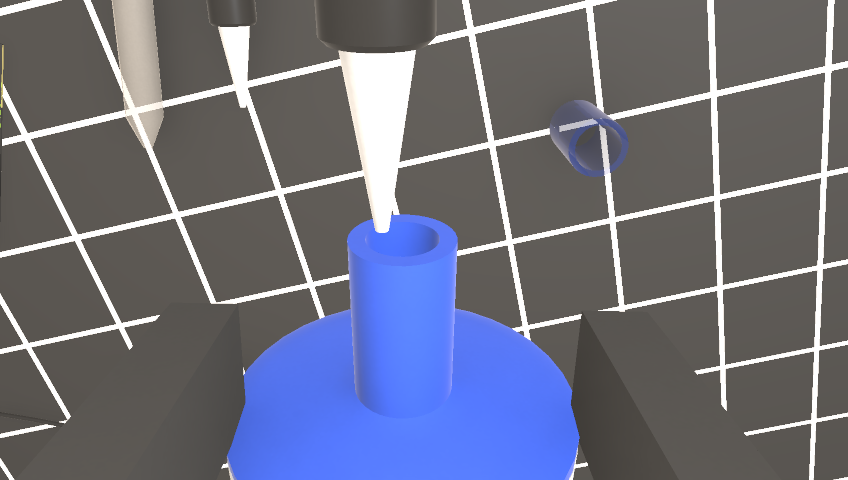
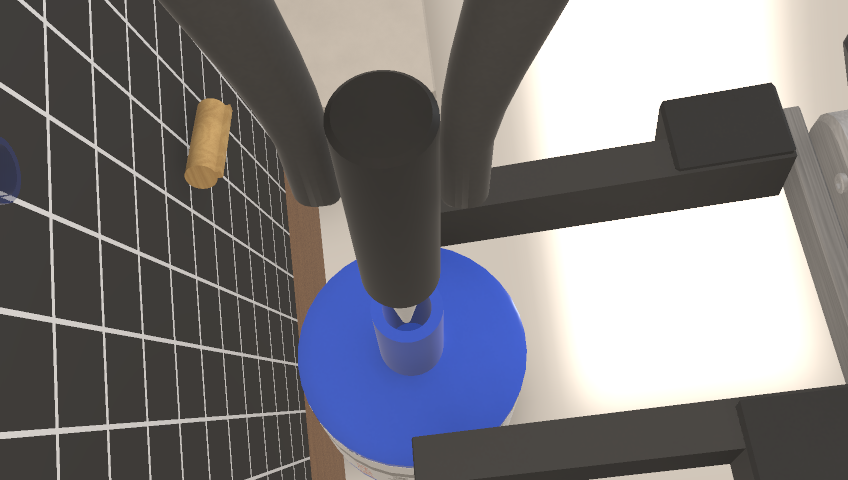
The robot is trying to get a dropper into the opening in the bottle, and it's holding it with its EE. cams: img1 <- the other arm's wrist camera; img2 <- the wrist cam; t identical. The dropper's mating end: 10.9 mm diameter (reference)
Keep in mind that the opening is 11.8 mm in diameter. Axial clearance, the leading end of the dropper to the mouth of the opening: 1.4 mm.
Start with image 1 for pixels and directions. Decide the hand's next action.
Shift the dropper 3 mm right. Then slide it straight in.
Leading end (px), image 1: (382, 229)
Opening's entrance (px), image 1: (402, 238)
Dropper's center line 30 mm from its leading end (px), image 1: (376, 32)
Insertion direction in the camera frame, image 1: [-0.01, 0.88, 0.47]
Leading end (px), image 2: (406, 318)
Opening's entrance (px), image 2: (406, 307)
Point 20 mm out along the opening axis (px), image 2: (402, 276)
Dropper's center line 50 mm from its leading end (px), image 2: (395, 227)
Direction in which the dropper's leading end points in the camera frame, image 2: [0.02, 0.41, 0.91]
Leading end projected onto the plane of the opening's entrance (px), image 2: (406, 320)
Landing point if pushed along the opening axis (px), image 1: (382, 237)
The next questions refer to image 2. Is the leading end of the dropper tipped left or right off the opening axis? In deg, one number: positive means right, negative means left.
-0.2
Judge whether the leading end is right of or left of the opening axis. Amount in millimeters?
0 mm
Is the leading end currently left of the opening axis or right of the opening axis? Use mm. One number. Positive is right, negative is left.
0
